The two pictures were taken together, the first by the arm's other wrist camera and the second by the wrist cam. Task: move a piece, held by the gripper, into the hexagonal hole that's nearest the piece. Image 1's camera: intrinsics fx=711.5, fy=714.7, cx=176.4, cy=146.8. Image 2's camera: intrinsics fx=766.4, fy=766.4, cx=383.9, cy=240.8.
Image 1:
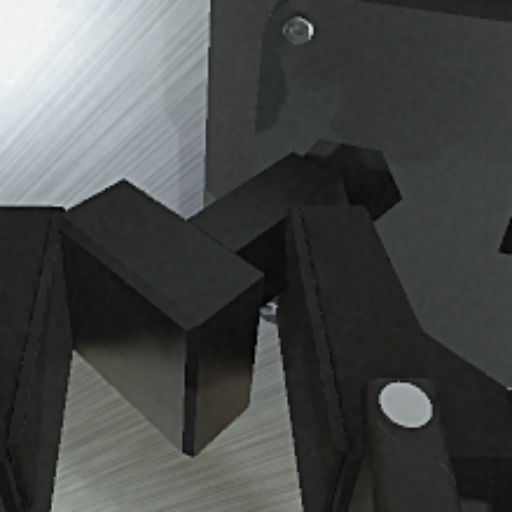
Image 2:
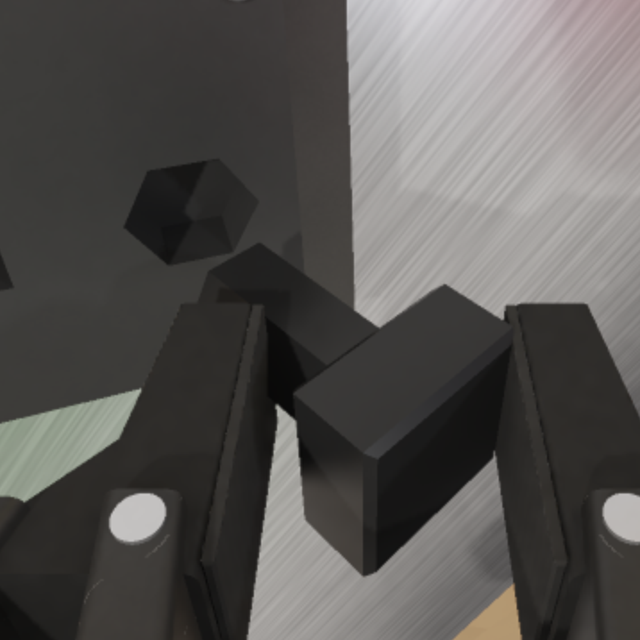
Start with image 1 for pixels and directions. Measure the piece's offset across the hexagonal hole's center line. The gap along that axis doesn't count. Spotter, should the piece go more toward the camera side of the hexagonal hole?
No

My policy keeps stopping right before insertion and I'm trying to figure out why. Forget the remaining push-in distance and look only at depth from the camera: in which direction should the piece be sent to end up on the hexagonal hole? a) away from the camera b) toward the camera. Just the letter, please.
a

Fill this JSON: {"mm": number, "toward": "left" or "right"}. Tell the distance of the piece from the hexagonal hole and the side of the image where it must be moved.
{"mm": 3.8, "toward": "right"}

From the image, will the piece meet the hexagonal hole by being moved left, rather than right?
No

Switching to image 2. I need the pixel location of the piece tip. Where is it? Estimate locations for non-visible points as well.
(236, 293)

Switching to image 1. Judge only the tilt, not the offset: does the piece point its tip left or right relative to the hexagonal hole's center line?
Right

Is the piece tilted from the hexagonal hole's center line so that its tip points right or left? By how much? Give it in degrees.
Right, 26 deg

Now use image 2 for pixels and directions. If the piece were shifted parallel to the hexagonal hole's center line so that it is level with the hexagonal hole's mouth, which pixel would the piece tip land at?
(220, 241)

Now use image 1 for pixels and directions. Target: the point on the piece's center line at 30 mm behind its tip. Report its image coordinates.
(169, 304)

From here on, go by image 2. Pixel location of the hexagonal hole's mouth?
(192, 214)

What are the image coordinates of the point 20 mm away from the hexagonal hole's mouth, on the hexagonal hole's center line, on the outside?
(216, 302)

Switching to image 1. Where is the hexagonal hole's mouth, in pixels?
(342, 186)

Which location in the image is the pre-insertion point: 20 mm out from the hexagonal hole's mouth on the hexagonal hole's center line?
(321, 268)

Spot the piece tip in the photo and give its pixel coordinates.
(313, 201)

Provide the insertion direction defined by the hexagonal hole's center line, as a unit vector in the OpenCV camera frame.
[0.33, -0.55, 0.76]

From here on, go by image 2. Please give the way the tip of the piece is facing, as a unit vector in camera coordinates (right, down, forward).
[-0.72, -0.45, 0.53]

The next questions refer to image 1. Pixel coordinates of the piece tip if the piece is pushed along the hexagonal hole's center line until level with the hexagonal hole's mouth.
(327, 154)
